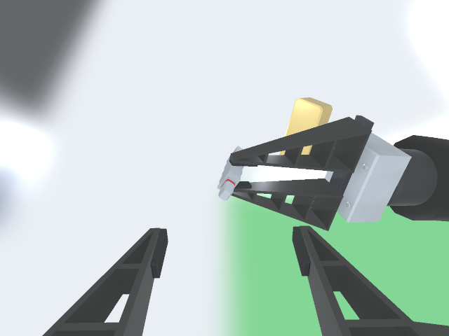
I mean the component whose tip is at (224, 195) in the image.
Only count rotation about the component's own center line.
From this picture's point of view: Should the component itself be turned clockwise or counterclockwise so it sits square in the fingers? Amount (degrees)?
Counterclockwise, 21 degrees

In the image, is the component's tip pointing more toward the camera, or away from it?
Toward
